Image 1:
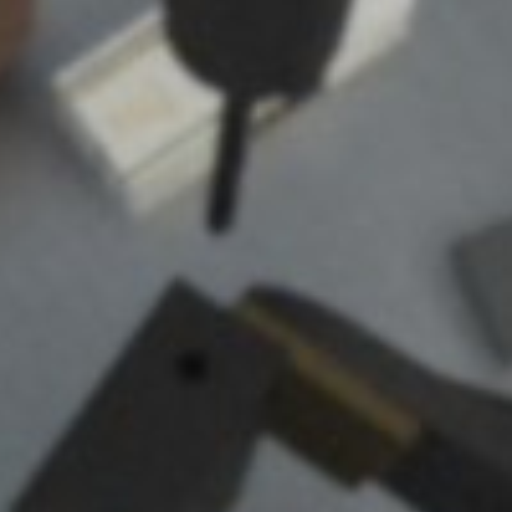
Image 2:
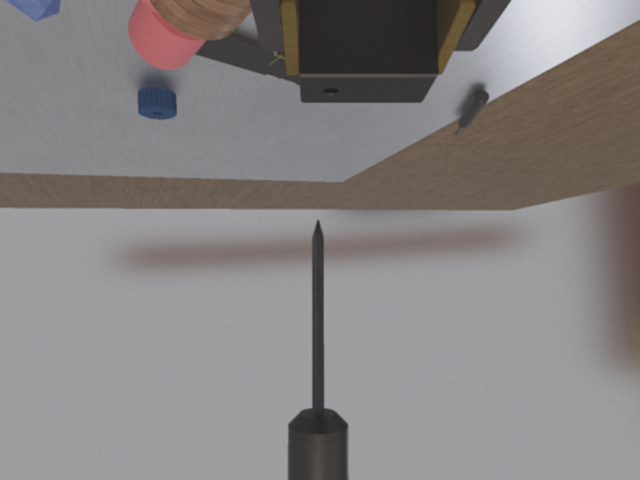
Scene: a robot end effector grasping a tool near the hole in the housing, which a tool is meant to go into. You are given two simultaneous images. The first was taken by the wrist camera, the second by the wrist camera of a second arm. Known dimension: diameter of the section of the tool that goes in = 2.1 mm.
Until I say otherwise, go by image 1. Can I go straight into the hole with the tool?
Not yet. Move the tool 2.6 mm nearer to the camera. Then guide it straight in.
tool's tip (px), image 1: (216, 235)
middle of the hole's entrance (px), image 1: (192, 364)
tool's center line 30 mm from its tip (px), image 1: (247, 54)
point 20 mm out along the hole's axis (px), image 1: (209, 284)
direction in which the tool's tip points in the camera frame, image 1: [0.02, 0.22, 0.97]
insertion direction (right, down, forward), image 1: [0.01, 0.21, 0.98]
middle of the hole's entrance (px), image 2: (330, 91)
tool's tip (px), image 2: (318, 219)
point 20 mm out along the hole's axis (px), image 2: (331, 201)
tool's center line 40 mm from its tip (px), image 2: (318, 453)
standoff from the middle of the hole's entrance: 23.0 mm
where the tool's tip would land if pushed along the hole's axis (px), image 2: (318, 94)
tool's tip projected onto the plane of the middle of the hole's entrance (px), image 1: (195, 333)
